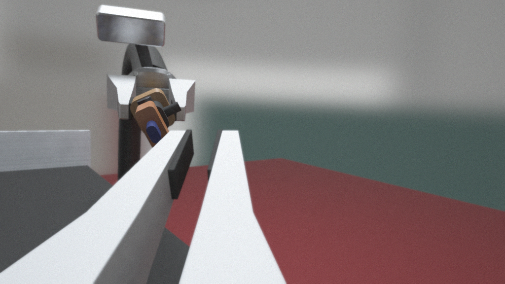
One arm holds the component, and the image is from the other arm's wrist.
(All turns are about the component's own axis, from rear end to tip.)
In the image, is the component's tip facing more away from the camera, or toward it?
Toward
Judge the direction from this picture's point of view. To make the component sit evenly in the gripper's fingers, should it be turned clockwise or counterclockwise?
Clockwise
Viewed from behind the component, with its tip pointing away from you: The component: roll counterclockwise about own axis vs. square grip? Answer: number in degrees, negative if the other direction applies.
-28
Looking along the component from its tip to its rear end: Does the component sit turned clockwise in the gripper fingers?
No
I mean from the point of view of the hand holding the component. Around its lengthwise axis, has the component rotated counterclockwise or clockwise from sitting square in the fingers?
Clockwise
